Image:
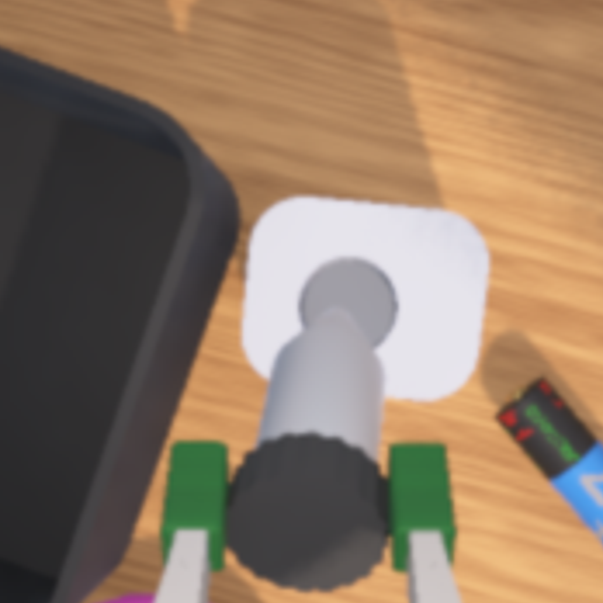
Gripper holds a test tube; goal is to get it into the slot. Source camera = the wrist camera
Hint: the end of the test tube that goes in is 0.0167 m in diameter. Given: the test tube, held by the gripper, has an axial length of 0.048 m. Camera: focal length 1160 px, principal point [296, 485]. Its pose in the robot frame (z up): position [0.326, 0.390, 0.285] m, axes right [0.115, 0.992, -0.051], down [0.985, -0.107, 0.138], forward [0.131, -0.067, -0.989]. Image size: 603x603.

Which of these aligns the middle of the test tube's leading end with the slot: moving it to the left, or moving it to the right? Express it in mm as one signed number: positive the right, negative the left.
+1.4
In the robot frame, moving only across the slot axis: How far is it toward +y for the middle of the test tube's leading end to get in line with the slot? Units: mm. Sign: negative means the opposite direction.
+1.7
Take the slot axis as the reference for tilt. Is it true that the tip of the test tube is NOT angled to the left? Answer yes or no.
yes
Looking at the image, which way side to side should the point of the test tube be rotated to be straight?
Left
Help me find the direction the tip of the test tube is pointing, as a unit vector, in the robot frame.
[-0.55, 0.13, -0.82]
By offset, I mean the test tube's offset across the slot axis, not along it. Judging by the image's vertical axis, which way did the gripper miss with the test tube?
Down
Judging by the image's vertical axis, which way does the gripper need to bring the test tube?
Up
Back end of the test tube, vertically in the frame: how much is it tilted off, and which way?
34°, down
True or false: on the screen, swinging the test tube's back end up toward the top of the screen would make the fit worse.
False
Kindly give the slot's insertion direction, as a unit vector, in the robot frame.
[0.00, 0.00, -1.00]
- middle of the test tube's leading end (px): [336, 318]
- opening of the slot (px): [348, 306]
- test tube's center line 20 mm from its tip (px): [325, 398]
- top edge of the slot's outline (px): [348, 256]
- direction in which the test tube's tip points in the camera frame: [0.11, -0.67, 0.73]
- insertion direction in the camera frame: [0.05, -0.14, 0.99]
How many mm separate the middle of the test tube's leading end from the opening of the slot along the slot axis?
Can't tell exactly when looking along the axis: roughly 24 to 46 mm. A side view would help.
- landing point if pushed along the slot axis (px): [340, 319]
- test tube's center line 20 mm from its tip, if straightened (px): [334, 318]
